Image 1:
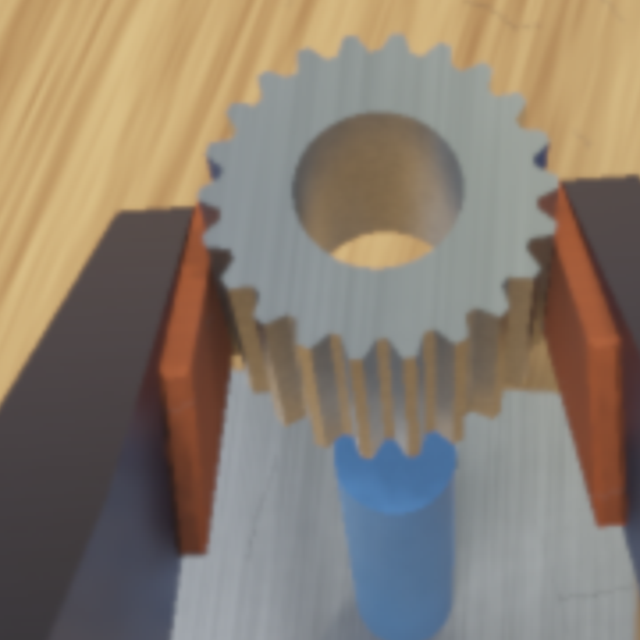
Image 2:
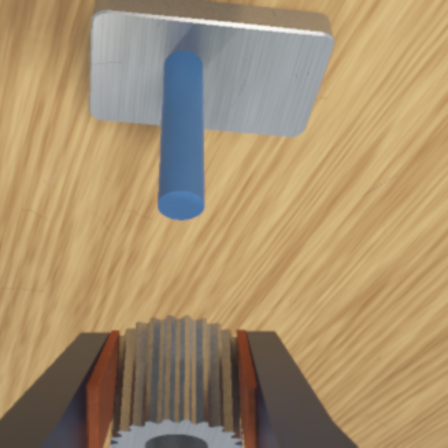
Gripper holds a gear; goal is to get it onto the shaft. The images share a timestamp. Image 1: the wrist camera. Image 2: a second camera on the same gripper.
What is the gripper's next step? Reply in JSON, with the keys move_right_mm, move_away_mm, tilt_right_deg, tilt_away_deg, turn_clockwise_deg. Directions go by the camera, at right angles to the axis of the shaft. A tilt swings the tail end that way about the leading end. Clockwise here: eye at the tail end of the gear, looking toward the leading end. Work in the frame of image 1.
{"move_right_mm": -0.1, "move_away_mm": 0.0, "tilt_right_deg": 0, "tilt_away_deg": 0, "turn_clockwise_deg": 0}
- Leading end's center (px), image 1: (385, 302)
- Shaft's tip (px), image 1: (394, 452)
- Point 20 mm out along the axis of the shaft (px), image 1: (390, 385)
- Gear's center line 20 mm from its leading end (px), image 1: (378, 201)
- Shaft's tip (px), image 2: (181, 205)
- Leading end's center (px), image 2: (178, 345)
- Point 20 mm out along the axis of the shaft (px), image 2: (180, 269)
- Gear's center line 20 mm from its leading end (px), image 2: (176, 434)
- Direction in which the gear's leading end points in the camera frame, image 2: [0.00, -0.71, 0.71]
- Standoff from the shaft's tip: 40 mm
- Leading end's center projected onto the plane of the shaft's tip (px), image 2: (180, 206)
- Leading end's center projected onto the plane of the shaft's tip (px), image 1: (395, 452)
